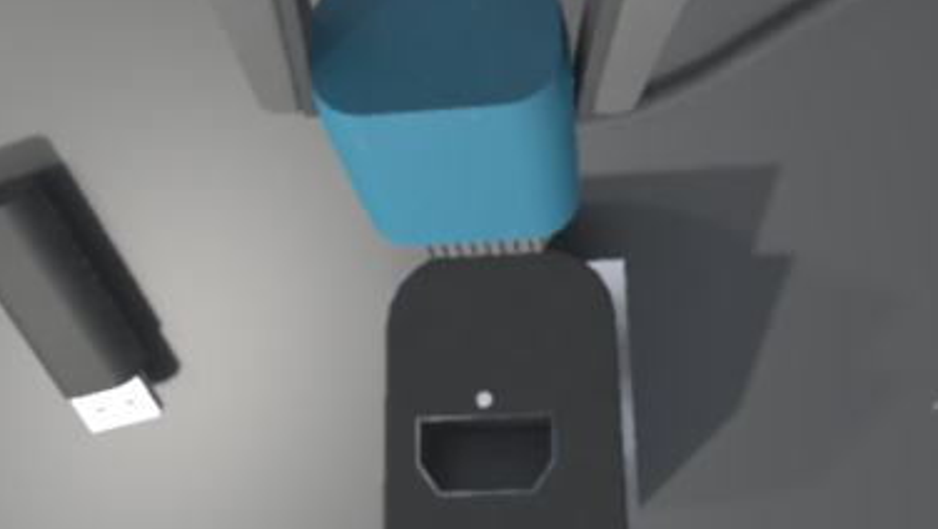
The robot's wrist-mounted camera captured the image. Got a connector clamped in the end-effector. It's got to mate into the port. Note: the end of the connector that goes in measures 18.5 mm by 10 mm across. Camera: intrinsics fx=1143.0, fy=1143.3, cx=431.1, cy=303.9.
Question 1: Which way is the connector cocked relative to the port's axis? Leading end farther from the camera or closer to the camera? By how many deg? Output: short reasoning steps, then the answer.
If it were straight, the connector would be seen about 25° from end-on
It's seen about 25° from end-on
Its tail end leans 25 - 25 = 0°
Answer: 0 degrees
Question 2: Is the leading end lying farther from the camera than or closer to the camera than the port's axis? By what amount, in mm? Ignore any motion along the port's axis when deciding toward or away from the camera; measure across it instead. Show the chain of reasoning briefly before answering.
Leading end at (482, 215), port at (485, 454)
Gap along the axis ≈ 43.7 mm
Pushed straight in, it lands at (515, 334)
Its miss has a component of 102.5 px farther from the camera
Scale that way ≈ 6.57 px/mm
Offset = 102.5 / 6.57 = 15.6 mm
Answer: farther, 15.6 mm
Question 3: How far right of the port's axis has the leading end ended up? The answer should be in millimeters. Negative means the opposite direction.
10.2
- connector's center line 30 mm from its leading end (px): (445, 78)
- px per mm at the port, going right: 6.9
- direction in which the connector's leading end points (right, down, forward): [0.15, 0.33, 0.93]
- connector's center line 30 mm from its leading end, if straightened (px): (444, 78)
